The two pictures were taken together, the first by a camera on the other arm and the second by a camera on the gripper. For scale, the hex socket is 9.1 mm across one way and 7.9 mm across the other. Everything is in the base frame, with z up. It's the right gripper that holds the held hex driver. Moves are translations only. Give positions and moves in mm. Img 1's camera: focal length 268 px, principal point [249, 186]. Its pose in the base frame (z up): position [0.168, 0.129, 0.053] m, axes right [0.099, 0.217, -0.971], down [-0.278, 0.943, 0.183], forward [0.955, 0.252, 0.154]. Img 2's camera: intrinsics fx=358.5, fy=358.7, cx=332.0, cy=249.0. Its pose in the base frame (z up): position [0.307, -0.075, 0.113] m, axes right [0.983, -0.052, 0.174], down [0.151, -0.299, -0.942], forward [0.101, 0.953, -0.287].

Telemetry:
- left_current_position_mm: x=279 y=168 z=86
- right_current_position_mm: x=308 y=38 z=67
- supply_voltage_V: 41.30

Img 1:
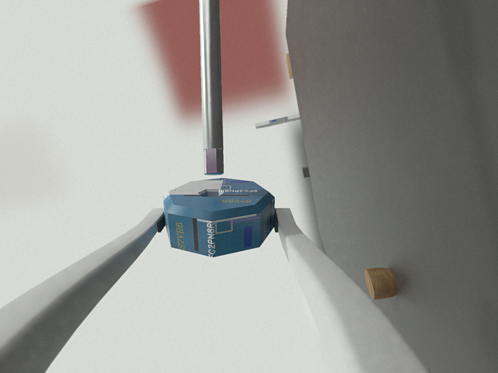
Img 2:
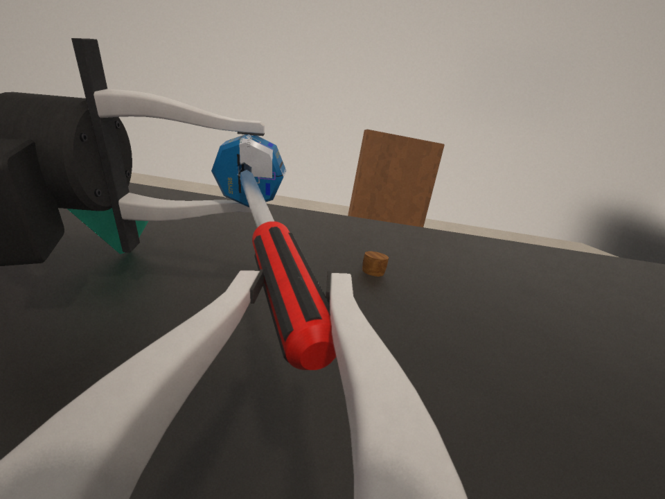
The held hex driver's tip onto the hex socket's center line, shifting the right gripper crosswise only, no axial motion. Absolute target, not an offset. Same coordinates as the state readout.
x=305 y=38 z=68
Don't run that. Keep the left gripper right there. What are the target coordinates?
x=279 y=168 z=86
